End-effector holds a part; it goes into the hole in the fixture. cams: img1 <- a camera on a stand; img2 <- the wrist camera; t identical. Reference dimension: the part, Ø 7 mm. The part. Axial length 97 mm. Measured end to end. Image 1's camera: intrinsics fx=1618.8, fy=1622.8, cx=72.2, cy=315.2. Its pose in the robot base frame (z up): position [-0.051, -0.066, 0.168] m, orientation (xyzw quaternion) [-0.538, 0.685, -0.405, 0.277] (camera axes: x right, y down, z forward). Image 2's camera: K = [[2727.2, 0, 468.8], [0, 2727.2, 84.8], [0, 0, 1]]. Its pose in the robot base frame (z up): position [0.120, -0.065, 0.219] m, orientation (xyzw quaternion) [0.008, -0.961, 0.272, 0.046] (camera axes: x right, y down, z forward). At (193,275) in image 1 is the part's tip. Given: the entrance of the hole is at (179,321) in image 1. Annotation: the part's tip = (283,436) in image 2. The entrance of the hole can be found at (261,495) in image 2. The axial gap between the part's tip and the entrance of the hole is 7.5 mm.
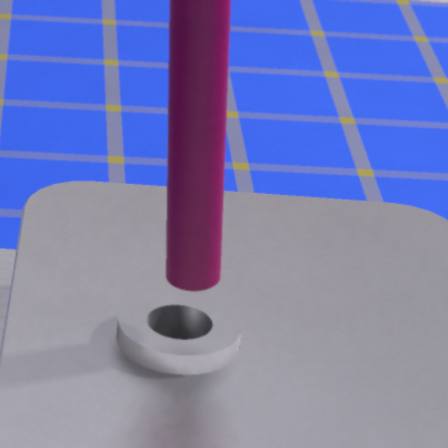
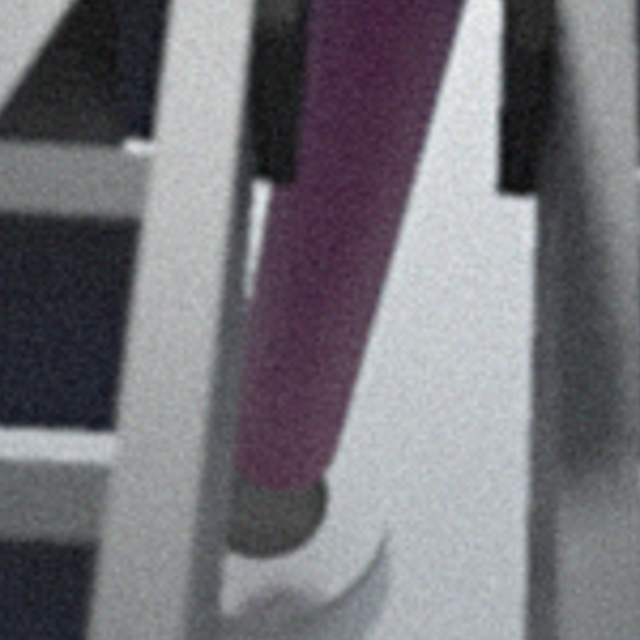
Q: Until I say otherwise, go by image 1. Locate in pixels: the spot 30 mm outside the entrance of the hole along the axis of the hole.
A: (202,111)

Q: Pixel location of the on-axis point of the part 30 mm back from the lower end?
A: (198,62)

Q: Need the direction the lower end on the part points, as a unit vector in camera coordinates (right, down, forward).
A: [0.02, 0.82, 0.57]

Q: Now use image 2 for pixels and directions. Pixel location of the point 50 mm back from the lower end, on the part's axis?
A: (366,74)

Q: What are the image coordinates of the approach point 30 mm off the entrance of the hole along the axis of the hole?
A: (277,276)

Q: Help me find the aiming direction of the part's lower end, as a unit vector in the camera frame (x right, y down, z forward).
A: [-0.14, 0.44, 0.89]

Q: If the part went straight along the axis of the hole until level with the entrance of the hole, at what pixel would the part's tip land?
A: (278,485)

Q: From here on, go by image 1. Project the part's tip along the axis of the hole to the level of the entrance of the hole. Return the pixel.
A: (187,325)

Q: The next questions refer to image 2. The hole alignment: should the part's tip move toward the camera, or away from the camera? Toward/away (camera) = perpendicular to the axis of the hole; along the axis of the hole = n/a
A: Toward

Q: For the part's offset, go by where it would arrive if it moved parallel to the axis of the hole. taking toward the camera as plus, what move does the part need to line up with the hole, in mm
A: +0.8 mm

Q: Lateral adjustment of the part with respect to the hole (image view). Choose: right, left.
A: Left

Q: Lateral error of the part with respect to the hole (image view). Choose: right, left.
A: Right

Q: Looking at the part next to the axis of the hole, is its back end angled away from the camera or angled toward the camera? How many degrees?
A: Toward, 5 deg

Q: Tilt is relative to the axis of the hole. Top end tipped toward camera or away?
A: toward

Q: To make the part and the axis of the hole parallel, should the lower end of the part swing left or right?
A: Right

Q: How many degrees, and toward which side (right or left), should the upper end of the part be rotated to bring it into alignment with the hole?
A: 3° to the left

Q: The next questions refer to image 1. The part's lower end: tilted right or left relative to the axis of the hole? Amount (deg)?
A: Right, 4 deg

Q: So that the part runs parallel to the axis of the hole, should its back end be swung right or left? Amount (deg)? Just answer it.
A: Right, 4 deg
